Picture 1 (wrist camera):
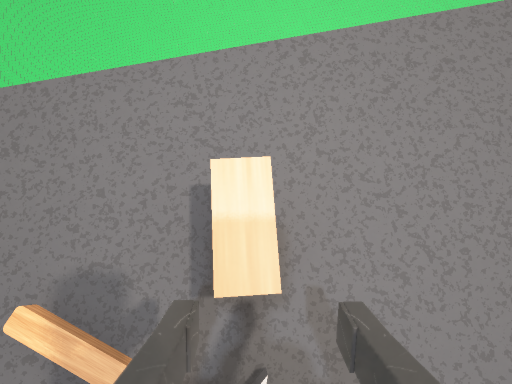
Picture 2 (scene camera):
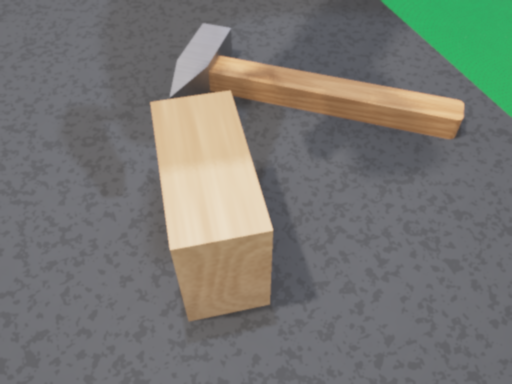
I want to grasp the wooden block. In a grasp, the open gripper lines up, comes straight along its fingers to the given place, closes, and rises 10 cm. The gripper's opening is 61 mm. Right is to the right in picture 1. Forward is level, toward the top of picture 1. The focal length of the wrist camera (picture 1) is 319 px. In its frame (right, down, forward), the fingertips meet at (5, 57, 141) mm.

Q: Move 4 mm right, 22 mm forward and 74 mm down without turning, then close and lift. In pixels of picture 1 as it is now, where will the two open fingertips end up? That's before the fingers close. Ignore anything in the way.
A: (221, 273) and (310, 274)

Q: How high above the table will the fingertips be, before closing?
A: 51 mm

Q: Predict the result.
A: A finger hits the wooden block on the way in.
